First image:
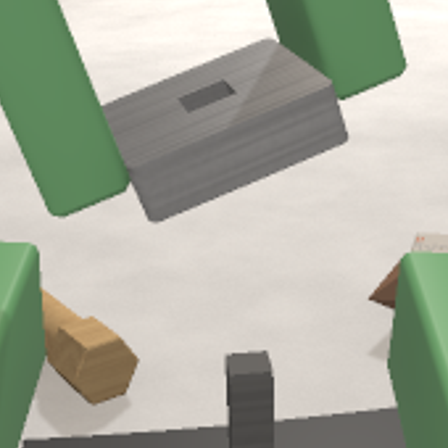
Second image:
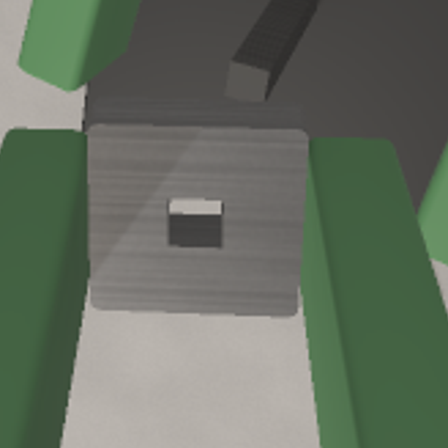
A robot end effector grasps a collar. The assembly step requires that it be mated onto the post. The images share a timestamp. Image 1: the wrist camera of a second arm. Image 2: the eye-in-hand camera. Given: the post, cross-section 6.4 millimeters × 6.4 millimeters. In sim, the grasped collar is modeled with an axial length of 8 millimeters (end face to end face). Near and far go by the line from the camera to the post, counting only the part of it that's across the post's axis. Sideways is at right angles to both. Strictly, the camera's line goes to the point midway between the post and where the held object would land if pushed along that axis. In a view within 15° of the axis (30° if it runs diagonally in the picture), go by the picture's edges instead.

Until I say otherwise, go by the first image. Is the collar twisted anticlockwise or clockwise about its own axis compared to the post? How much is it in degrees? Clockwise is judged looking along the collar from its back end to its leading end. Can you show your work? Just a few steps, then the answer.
Across its leading end, its midline runs from [133, 187] to [316, 110]
Matched to the post, that would run from [131, 182] to [320, 114]
So it's rolled about 8° anticlockwise
So: anticlockwise, 8 degrees

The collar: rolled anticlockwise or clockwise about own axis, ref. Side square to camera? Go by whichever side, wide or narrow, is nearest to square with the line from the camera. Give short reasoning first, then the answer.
Across its leading end, its midline runs from [133, 187] to [316, 110]
Square to the camera, that would run from [131, 182] to [319, 114]
So it's rolled about 7° anticlockwise
So: anticlockwise

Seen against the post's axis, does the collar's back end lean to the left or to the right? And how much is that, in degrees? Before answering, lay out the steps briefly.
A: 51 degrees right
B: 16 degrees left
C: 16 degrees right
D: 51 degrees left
Leading end at [225, 148]
10 mm back along its center line: [201, 82]
If it were straight, that would be at [222, 76]
The difference has a component of 20.6 px to the left
At about 7.58 px/mm, that's 20.6 / 7.58 = 2.7 mm
Its back end leans asin(2.7 / 10) = 16° that way, so its leading end points to the right
So: B

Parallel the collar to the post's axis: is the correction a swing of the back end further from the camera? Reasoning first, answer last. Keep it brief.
If it were straight, the collar would be seen about 73° from end-on
It's seen about 67° from end-on
Its back end leans 73 - 67 = 6° nearer to the camera, so its leading end points further from the camera
So: yes

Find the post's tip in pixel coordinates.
[248, 362]

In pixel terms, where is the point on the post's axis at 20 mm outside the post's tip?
[244, 238]

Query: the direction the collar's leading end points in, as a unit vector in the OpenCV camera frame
[0.34, 0.86, 0.37]

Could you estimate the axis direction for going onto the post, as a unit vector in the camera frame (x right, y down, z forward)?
[0.07, 0.95, 0.29]

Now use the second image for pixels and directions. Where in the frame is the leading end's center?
[196, 191]

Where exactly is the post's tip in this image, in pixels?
[246, 83]

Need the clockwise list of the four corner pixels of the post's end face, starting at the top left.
[230, 60], [269, 71], [262, 106], [224, 95]

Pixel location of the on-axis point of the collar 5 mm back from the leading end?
[195, 211]

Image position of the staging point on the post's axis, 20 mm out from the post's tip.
[210, 144]

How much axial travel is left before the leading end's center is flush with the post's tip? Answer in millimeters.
33.9 mm

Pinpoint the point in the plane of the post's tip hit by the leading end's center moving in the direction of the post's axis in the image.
[260, 80]

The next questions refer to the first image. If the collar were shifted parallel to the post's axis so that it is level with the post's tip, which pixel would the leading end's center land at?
[235, 368]
